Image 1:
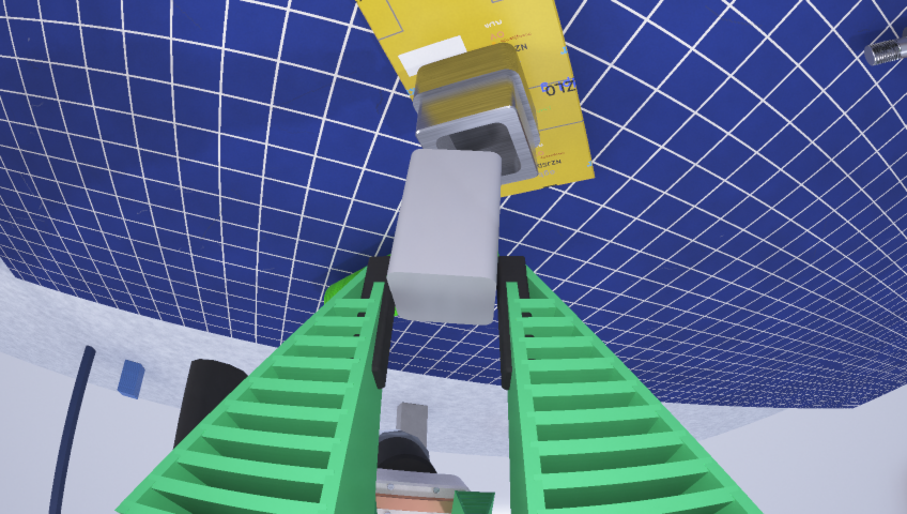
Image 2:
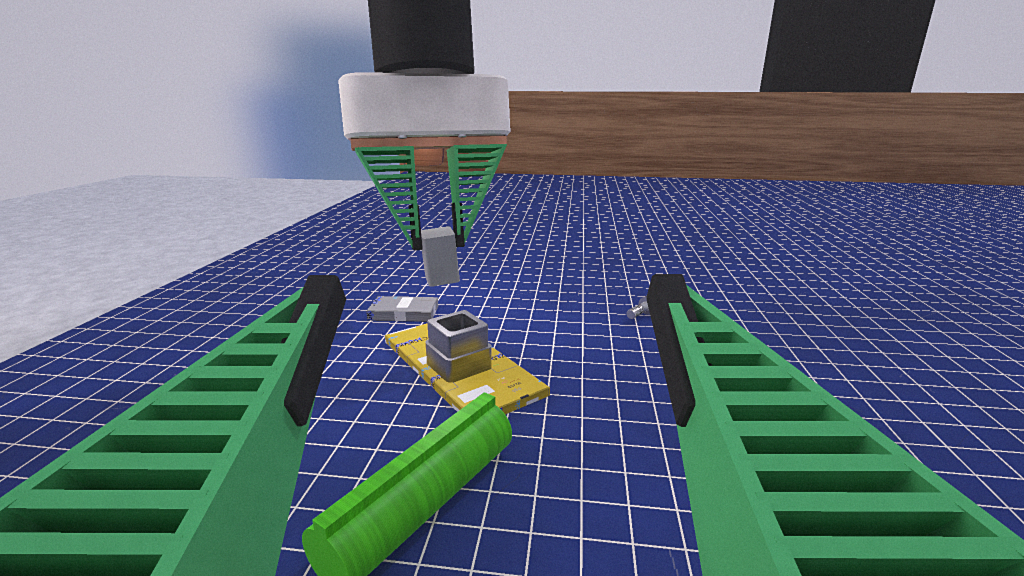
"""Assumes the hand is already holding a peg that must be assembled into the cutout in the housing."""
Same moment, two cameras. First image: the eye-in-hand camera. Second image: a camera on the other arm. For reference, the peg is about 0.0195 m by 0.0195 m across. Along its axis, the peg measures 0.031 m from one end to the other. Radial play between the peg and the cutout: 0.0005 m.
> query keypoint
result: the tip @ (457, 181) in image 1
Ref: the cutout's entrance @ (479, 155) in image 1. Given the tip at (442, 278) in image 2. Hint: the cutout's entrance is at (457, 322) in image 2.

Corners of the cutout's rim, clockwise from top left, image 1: (432, 139), (504, 120), (523, 171), (458, 186)
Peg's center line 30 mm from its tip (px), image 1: (443, 298)
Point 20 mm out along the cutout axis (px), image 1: (480, 209)
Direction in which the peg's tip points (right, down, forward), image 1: [0.08, -0.85, 0.52]
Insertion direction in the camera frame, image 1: [0.01, -0.84, 0.54]
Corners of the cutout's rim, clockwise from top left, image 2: (434, 320), (463, 312), (480, 324), (450, 332)
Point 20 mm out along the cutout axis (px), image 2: (456, 292)
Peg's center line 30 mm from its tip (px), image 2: (436, 233)
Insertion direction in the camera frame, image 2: [0.00, 0.93, 0.37]
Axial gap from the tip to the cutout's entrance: 24.2 mm
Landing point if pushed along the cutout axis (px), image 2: (444, 313)
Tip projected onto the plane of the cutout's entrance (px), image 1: (458, 114)
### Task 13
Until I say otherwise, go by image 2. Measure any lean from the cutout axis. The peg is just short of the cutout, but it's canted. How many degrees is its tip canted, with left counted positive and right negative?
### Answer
-4°
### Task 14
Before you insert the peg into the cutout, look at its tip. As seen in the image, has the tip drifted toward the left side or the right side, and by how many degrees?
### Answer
The right side, 4 degrees
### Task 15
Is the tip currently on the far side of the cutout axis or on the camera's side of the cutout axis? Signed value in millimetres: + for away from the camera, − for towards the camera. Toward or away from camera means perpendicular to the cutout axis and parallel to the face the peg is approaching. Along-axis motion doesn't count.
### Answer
13.9
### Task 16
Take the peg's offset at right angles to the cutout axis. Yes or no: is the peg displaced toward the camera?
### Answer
No
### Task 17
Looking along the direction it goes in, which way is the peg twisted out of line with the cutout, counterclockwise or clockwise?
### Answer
It's twisted 19° clockwise out of line.
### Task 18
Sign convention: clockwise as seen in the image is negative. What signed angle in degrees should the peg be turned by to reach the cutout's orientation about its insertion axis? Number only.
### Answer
19
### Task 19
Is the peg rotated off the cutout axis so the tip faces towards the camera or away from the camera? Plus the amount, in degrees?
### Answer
Away, 1°
